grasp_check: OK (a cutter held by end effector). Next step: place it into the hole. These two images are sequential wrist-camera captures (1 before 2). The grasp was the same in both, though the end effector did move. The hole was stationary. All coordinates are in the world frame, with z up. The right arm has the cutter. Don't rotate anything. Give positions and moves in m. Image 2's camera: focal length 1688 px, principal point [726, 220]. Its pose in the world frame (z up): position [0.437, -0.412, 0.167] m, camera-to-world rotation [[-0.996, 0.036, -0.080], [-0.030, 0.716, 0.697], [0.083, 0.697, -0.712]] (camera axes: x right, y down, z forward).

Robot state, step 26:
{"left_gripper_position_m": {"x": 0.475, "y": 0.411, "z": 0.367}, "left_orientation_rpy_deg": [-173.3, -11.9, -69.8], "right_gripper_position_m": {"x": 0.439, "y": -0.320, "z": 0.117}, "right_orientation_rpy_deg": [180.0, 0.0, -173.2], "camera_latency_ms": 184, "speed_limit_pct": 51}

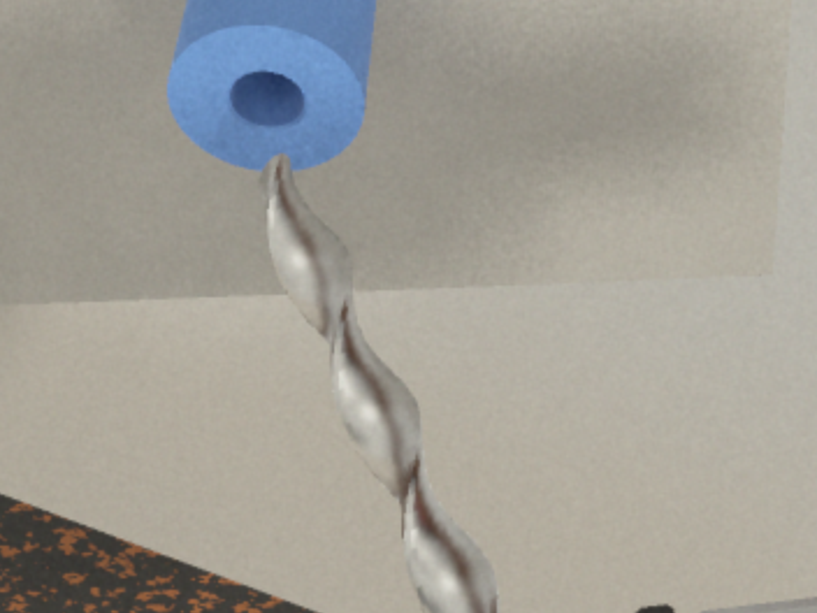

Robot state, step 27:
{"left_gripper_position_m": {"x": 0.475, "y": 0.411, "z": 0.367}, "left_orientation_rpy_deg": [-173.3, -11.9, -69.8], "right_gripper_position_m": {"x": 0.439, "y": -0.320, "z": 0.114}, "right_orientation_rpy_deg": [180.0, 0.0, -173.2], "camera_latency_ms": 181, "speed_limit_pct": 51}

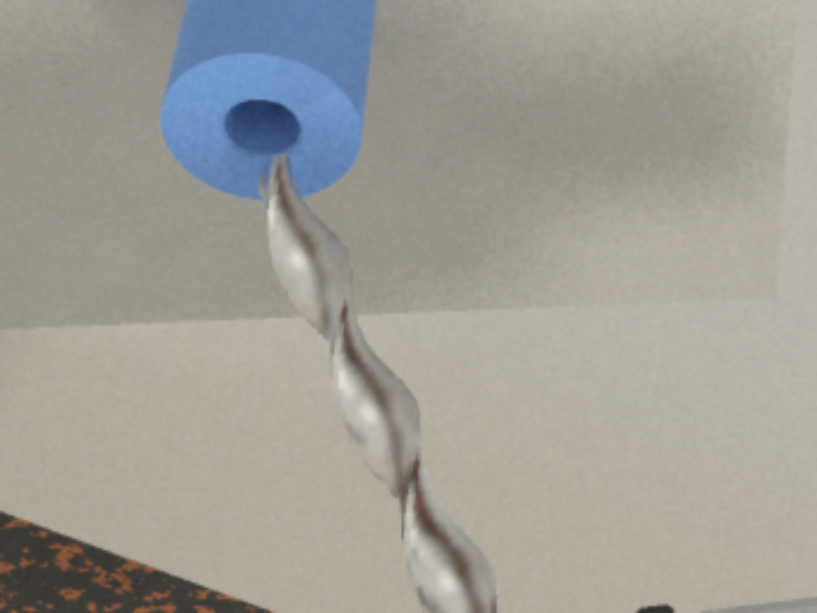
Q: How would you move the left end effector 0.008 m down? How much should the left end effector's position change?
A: {"x": 0.000, "y": 0.000, "z": -0.008}
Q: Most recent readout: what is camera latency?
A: 181 ms
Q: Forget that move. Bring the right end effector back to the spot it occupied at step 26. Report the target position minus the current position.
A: {"x": 0.000, "y": 0.000, "z": 0.003}
